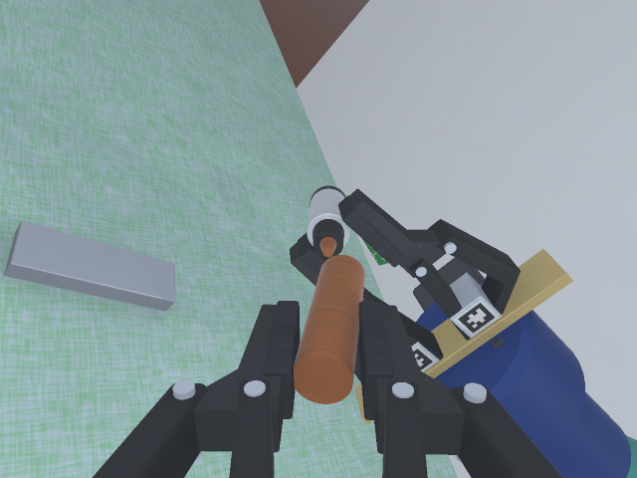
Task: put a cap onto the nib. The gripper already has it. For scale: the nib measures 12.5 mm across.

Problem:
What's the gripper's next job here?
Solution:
Tilt the cap's back end 7° to the right and 2° toward the viewer, pivoting on its leading end. Move the cap 5 mm to the left and 2 mm toward the viewer. Then push it straight on.

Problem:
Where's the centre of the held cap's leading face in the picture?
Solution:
x=342, y=274

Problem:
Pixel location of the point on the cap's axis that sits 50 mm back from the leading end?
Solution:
x=323, y=374

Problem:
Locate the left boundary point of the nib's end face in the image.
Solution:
x=323, y=252

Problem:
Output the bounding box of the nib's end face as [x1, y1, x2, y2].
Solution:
[323, 247, 333, 257]

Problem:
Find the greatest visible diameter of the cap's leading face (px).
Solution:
45 px

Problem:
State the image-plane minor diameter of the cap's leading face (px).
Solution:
39 px

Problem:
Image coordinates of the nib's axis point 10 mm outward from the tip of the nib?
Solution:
x=328, y=264

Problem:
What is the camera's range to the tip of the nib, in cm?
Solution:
17.7 cm

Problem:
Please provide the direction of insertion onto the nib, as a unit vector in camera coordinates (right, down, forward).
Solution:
[0.02, -0.39, 0.92]

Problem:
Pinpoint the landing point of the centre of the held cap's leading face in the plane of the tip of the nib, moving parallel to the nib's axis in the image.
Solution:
x=341, y=258
